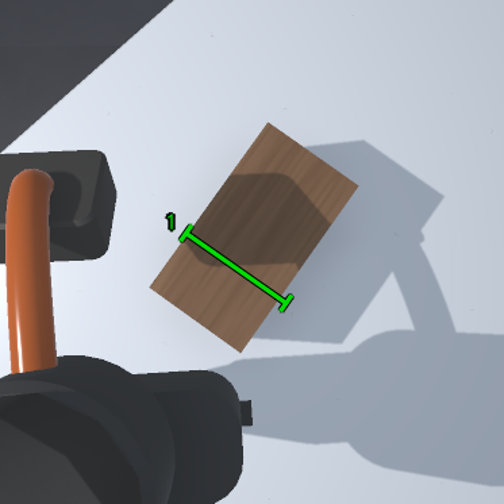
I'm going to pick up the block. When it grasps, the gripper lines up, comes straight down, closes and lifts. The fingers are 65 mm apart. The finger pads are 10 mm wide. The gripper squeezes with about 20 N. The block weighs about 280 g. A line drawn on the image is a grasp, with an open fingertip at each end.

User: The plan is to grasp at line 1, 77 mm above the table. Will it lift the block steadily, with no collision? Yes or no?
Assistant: No
